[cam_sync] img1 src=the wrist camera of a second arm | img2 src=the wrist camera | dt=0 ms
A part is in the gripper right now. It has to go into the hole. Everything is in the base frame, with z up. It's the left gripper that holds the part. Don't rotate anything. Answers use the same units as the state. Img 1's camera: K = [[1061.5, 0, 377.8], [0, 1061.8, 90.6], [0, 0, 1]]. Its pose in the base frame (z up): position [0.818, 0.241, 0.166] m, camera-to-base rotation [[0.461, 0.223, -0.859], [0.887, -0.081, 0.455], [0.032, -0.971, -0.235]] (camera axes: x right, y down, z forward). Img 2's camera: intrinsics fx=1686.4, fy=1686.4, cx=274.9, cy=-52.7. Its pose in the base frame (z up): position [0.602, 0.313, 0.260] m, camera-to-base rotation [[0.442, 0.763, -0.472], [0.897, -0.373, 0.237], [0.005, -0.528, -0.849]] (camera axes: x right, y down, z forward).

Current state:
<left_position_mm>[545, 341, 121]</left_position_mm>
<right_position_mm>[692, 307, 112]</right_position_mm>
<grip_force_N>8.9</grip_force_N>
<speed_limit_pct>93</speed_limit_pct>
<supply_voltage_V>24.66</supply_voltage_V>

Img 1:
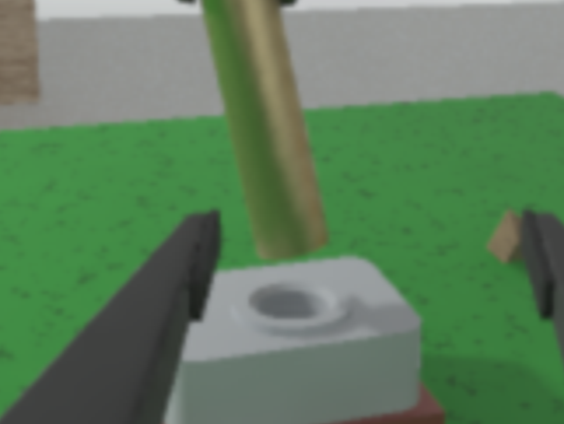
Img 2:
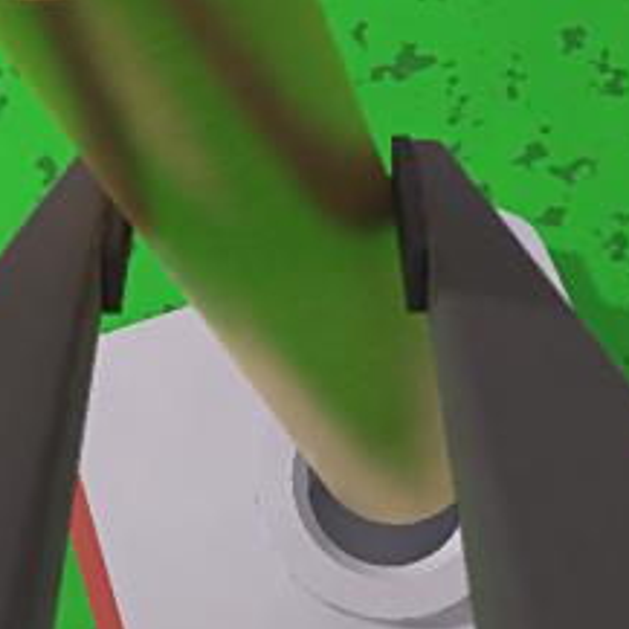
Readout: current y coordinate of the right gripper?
307
